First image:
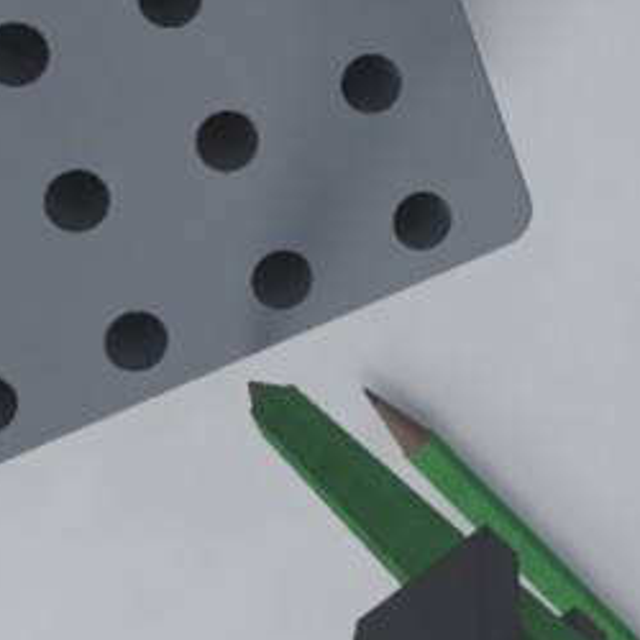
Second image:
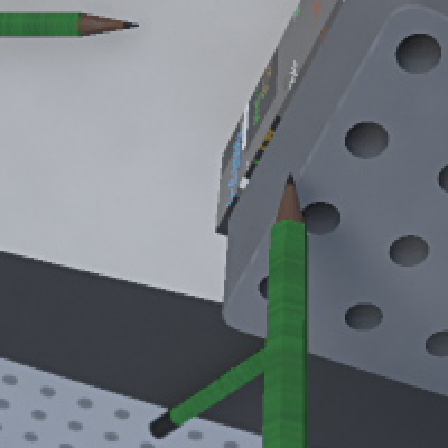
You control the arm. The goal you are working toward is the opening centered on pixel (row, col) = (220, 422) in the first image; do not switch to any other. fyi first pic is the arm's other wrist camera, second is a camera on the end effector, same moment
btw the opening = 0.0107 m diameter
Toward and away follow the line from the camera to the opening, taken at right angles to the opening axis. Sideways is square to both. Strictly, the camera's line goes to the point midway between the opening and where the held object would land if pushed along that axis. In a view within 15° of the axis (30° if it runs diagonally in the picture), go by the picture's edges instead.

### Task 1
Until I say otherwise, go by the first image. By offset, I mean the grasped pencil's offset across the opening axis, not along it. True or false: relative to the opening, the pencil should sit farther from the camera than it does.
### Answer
False

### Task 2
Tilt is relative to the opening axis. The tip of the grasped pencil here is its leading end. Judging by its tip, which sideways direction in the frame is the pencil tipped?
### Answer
Left

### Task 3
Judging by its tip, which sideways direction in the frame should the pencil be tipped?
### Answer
Right

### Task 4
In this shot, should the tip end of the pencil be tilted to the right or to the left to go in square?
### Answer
It should be tilted to the right.

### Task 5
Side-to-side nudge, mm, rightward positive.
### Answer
39.4 mm
